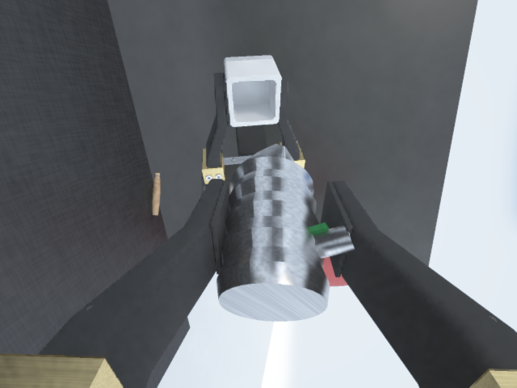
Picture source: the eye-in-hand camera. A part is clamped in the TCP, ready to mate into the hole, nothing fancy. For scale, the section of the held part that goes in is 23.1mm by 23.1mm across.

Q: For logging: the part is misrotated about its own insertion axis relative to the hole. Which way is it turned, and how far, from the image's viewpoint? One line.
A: counterclockwise 31 degrees
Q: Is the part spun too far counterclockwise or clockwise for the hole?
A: Counterclockwise
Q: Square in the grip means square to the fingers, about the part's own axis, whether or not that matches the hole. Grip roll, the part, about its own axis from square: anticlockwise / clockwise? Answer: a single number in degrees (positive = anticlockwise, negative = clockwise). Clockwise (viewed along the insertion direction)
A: 31
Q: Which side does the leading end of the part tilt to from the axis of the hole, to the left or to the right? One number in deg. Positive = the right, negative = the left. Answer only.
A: 9
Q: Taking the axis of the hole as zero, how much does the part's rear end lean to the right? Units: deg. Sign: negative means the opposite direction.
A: -9
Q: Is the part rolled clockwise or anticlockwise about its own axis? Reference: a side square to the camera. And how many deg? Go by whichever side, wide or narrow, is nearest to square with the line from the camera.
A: Anticlockwise, 28°
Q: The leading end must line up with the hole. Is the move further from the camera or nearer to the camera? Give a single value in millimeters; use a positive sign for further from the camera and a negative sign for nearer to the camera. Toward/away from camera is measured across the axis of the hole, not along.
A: 0.7
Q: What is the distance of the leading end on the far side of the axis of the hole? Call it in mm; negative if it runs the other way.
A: -0.7
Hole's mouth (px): [254, 102]
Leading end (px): [272, 155]
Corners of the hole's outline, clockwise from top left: [231, 82], [276, 79], [274, 120], [234, 123]
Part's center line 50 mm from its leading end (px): [272, 249]
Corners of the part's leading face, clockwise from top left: [257, 152], [276, 143], [286, 158], [268, 166]
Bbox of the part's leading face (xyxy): [257, 143, 286, 166]
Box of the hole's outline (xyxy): [231, 79, 276, 123]
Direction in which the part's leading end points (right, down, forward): [0.03, -0.75, 0.66]
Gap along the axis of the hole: 53.1 mm
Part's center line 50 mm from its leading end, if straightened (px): [296, 247]
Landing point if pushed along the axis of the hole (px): [257, 100]
